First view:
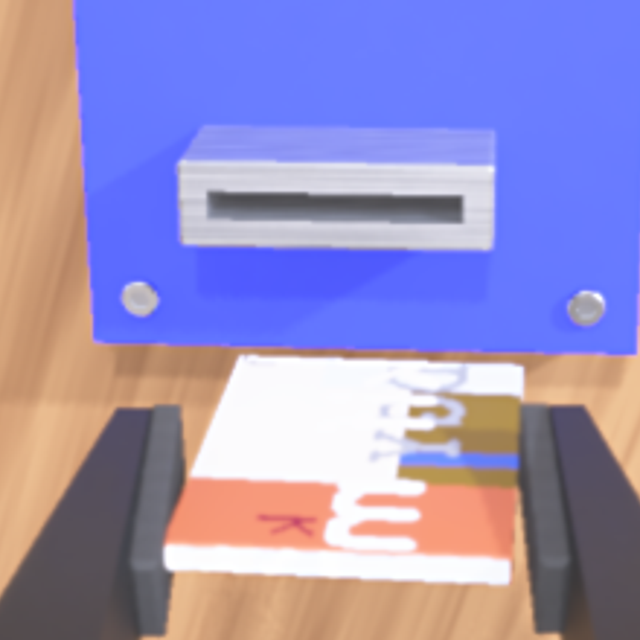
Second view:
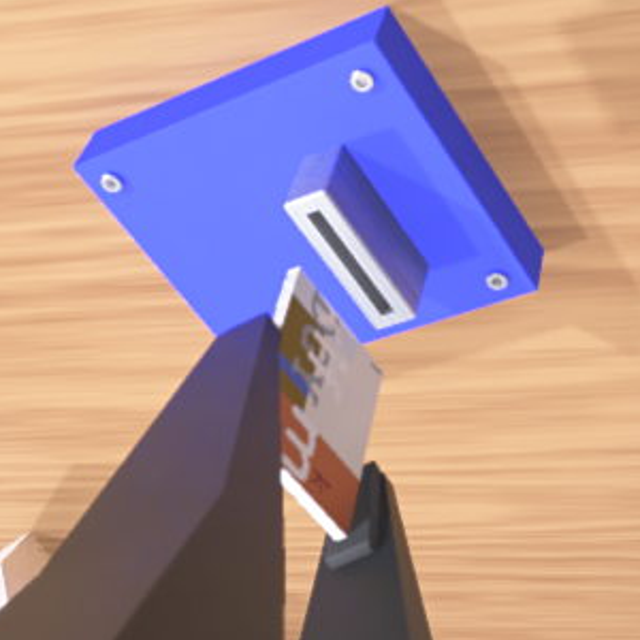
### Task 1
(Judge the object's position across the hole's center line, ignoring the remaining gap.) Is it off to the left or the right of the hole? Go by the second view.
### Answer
right
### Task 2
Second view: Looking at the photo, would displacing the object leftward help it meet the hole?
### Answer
Yes
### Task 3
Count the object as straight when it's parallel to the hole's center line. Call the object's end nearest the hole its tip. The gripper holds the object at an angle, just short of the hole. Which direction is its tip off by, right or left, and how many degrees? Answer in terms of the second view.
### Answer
Left, 2 degrees
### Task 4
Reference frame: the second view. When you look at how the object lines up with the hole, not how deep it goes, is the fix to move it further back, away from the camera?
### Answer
Yes
